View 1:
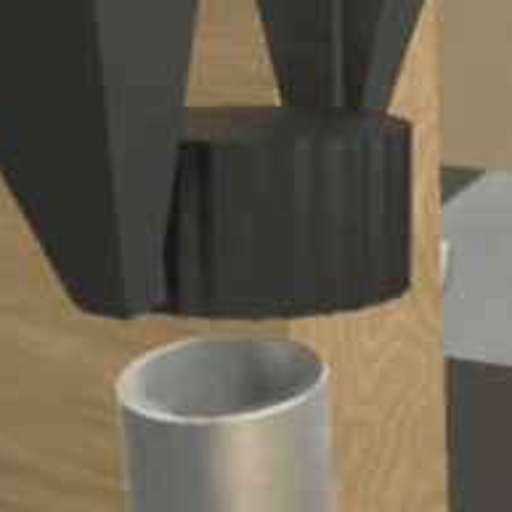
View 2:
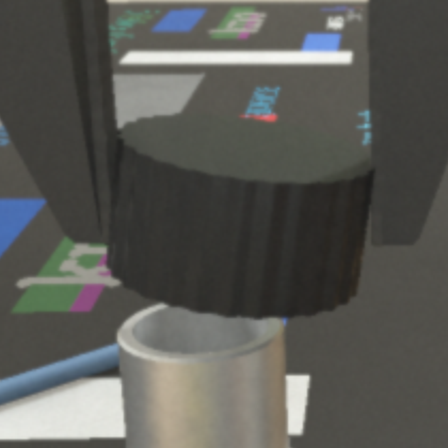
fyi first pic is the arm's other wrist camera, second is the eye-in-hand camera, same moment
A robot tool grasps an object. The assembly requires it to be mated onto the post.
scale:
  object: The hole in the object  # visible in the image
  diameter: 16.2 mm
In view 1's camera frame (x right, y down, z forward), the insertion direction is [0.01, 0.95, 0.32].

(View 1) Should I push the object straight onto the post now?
No. Swing the object's rear end 3.3° left and 8.4° closer to the camera, pivoting on its lower end. Move the object 2.8 mm left and 2.2 mm closer to the camera. Then slide it straight on.
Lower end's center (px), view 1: [257, 283]
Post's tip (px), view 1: [222, 372]
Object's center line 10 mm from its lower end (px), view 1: [255, 142]
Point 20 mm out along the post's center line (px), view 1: [201, 94]
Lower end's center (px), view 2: [234, 271]
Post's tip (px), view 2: [201, 326]
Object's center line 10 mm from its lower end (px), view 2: [247, 161]
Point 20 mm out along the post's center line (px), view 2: [188, 107]
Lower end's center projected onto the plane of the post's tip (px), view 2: [237, 331]
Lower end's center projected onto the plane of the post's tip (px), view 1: [261, 357]
